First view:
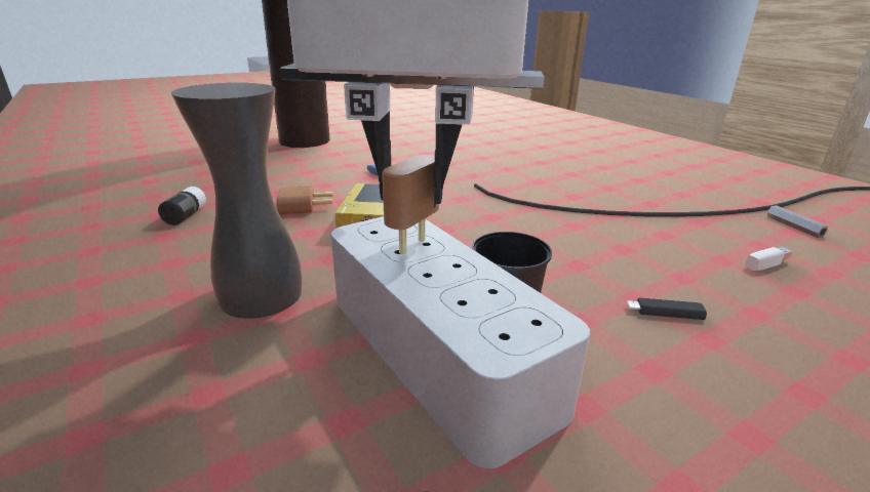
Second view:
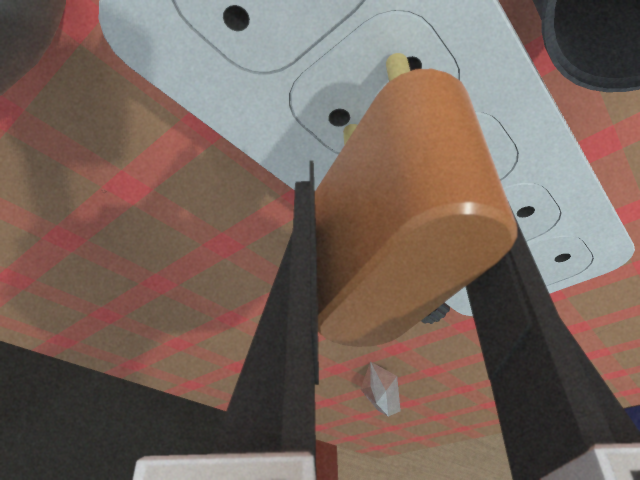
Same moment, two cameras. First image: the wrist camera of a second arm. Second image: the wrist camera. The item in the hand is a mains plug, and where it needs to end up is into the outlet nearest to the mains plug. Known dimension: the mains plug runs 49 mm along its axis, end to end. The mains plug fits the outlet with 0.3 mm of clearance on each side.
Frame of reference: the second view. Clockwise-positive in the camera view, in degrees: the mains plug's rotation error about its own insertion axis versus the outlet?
-24°
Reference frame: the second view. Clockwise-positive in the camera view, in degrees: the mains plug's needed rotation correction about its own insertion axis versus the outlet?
24°
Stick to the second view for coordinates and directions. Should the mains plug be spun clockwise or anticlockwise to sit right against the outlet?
clockwise
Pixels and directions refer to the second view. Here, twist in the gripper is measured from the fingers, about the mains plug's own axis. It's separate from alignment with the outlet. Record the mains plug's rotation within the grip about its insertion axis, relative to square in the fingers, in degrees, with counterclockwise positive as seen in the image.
-26°
